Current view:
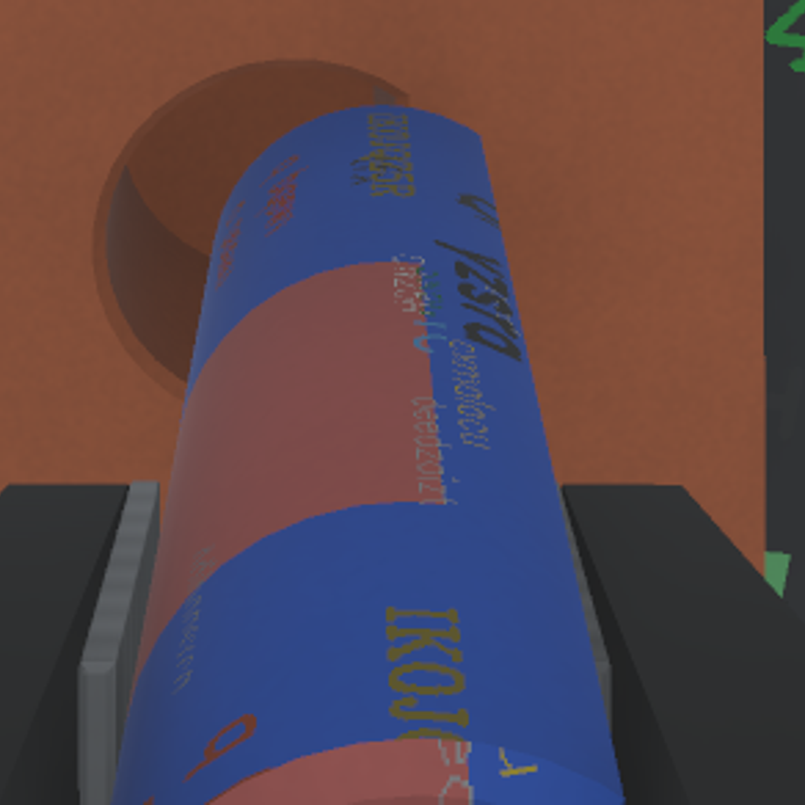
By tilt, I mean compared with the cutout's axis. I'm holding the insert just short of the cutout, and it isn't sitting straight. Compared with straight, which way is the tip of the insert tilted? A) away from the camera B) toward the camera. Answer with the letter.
A
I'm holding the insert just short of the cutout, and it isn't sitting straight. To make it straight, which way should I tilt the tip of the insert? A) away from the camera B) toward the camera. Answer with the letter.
B
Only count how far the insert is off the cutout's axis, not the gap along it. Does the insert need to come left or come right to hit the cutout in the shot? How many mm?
Left, 6.2 mm
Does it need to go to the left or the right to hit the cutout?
left
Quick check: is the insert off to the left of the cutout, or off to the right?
It's off to the right.
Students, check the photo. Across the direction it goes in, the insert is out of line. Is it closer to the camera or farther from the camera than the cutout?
Farther
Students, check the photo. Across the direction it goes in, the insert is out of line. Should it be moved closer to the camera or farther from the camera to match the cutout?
Closer
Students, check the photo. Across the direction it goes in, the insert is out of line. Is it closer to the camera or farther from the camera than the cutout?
Farther
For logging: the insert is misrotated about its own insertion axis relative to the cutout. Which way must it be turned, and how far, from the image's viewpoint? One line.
counterclockwise 3 degrees
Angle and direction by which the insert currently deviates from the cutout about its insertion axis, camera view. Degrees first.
3° clockwise
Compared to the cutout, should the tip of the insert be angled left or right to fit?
Left.
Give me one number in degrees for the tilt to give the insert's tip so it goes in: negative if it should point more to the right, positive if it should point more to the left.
+3°
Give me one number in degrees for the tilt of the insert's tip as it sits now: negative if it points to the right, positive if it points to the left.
-3°
